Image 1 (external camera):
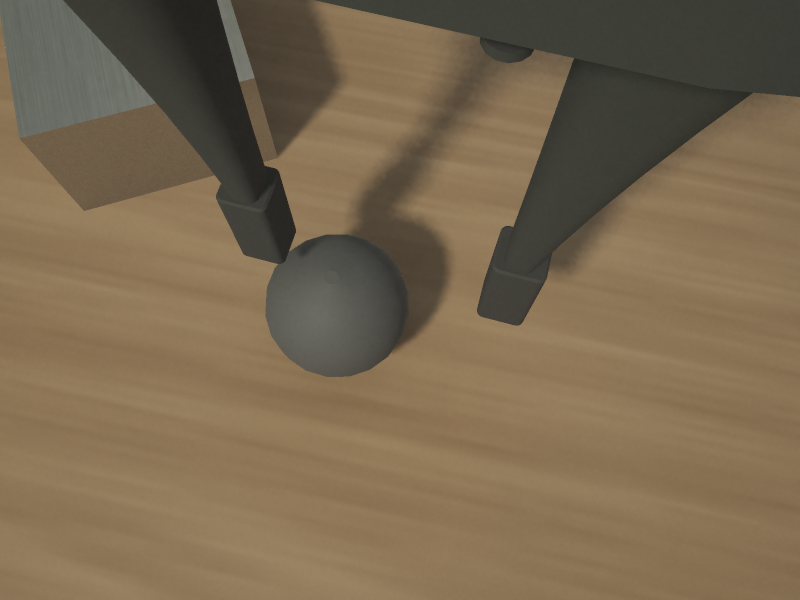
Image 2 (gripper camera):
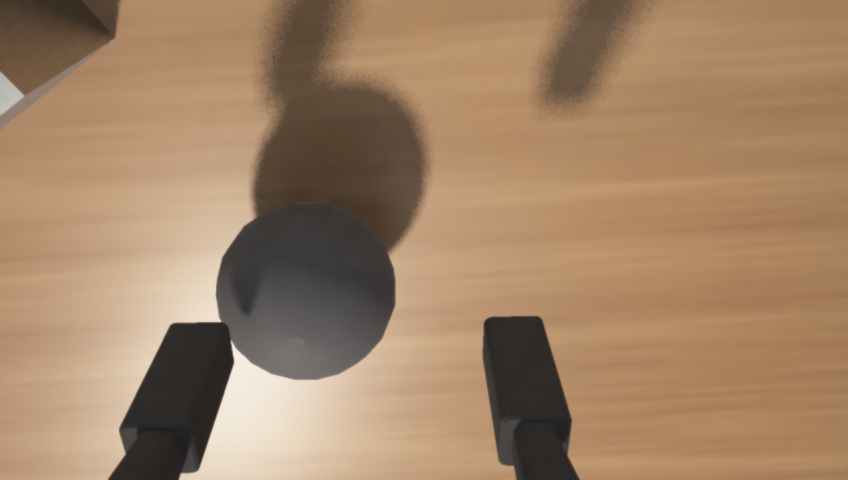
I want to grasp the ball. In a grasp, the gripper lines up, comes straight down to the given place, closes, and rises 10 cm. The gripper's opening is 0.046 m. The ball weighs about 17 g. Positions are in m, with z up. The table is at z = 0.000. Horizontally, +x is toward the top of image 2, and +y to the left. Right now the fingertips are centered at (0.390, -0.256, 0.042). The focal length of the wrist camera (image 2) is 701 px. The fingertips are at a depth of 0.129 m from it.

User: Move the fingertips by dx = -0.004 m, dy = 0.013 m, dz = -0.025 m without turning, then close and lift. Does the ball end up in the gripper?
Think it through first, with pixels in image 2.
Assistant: Open fingertips: (198, 288) and (411, 284)
Their height above the table: 0.017 m
Way in: clear.
The fingers overlap it by 0.021 m from their tips.
Width at the pads: 0.037 m
Once gripped, the pads press on it head-on.
Weight: about 17 g
Center of mass: (307, 290), 0.000 m horizontally from the middle of where it's gripped
The pads can hold that.
Answer: Yes.

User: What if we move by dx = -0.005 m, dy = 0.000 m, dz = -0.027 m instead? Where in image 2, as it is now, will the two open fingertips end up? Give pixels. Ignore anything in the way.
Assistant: (261, 285) and (469, 281)

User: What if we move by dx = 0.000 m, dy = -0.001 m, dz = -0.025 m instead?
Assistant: (263, 271) and (477, 267)

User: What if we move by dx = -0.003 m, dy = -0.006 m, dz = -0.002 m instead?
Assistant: (266, 349) and (510, 344)

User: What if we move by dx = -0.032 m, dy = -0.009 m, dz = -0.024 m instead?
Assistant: (311, 389) and (505, 385)

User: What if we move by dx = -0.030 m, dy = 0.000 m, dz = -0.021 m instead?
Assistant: (268, 391) and (468, 387)

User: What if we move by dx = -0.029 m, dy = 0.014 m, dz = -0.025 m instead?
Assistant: (209, 377) and (406, 373)

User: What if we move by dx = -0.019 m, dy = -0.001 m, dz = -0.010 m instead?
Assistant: (259, 386) and (479, 381)
